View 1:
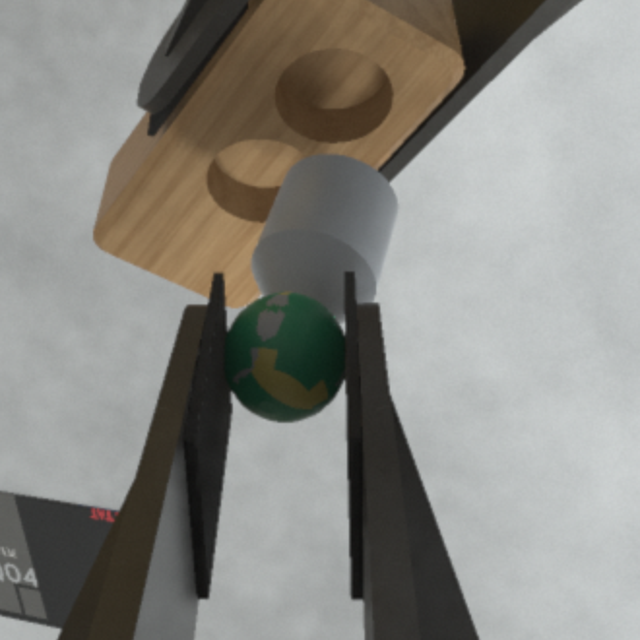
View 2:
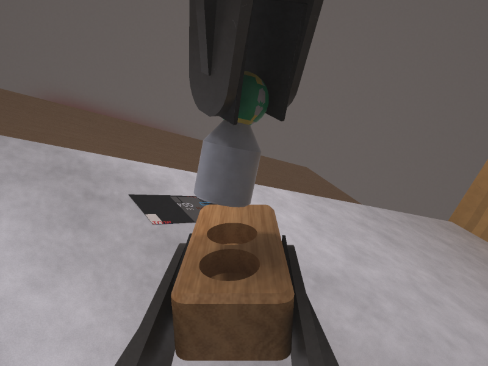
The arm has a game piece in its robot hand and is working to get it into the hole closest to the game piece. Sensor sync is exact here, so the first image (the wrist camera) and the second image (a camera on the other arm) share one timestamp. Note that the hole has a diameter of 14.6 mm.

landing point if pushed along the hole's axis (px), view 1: (338, 109)
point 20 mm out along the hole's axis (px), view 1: (335, 209)
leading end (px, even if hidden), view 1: (340, 197)
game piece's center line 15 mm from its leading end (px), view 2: (234, 134)

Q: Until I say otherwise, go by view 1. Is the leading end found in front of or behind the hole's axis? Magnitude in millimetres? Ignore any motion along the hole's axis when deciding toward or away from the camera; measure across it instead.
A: 2.0 mm behind
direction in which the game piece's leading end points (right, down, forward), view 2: [-0.20, 0.97, 0.15]
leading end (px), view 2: (221, 199)
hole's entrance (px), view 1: (333, 97)
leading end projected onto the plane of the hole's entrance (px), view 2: (223, 260)
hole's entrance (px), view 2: (229, 263)

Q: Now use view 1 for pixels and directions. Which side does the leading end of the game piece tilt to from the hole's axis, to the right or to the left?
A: right

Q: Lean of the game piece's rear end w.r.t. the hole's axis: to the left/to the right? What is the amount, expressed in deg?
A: 14° left
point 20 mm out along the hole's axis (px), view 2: (228, 183)
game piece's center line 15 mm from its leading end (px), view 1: (306, 295)

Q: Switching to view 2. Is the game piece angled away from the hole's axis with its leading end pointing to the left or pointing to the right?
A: left

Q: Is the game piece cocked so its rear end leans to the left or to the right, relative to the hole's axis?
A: right

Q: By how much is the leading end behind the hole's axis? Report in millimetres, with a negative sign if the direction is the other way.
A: +1.4

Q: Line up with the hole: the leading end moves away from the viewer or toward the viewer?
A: toward
